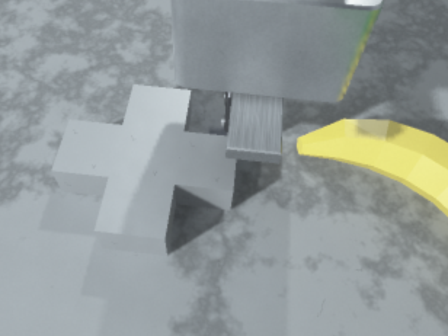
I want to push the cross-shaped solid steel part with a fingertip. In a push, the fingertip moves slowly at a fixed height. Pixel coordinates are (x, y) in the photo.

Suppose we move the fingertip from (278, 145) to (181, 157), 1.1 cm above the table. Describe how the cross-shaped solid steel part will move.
It slides along with almost no turn.

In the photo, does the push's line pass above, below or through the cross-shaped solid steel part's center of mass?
Through it

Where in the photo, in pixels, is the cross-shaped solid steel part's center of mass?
(149, 164)

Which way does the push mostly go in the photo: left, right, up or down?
left
